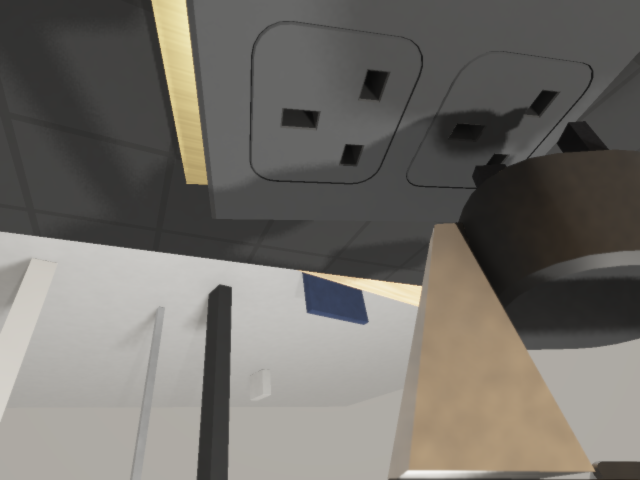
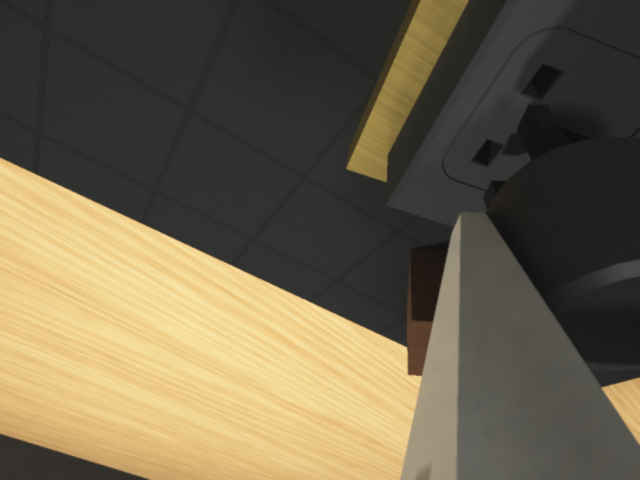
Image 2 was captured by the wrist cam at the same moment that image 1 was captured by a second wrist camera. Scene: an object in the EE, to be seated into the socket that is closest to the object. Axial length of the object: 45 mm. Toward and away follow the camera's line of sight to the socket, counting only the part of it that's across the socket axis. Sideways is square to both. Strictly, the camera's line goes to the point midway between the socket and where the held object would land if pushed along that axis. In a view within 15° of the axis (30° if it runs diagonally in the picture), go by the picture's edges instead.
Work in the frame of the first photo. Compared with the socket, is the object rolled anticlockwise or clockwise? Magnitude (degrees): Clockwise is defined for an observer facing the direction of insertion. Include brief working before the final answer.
Across its leading end, its midline runs from [473, 170] to [557, 164]
Matched to the socket, that would run from [477, 161] to [551, 173]
So it's rolled about 15° anticlockwise
So: Anticlockwise, 15 degrees
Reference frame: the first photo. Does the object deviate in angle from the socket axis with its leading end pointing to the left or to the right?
Right
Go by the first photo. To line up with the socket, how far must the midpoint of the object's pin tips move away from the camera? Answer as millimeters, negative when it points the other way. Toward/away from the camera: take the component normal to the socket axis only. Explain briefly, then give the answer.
The first photo: leading end at [515, 167], socket at [489, 134]
The second photo: leading end at [550, 156], socket at [544, 132]
Let g be the gap along the axis, d the offset away from the first photo's camera, and s the offset to the right in the first photo
s ≈ 0.9 mm
In the first photo it looks 11.8 mm out along the axis: 0.76 g + 0.65 d = 11.8
In the second photo it looks 5.6 mm out along the axis: 0.61 g - 0.8 d - 0.01 s = 5.6
Solving: g = 13.0 mm, d = 2.9 mm
So: -2.9
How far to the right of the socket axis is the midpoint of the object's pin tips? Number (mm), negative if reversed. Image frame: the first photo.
+0.9
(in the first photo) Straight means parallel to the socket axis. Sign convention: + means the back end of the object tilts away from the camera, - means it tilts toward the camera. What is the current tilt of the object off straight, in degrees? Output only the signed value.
-8
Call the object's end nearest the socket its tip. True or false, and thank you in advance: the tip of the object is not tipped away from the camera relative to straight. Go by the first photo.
False
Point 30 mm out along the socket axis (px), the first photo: [538, 210]
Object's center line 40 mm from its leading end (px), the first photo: [581, 292]
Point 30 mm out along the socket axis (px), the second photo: [578, 210]
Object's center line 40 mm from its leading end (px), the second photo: [628, 303]
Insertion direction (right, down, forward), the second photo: [0.14, -0.74, 0.66]
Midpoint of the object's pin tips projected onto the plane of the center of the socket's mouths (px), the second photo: [537, 126]
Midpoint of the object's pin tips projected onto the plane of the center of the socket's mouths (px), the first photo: [495, 137]
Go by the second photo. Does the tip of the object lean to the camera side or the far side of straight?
It leans to the camera side, by 8°.
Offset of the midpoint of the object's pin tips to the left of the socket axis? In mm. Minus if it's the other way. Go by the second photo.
+0.9
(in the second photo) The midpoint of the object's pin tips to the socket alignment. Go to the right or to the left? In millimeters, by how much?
Right, 0.9 mm
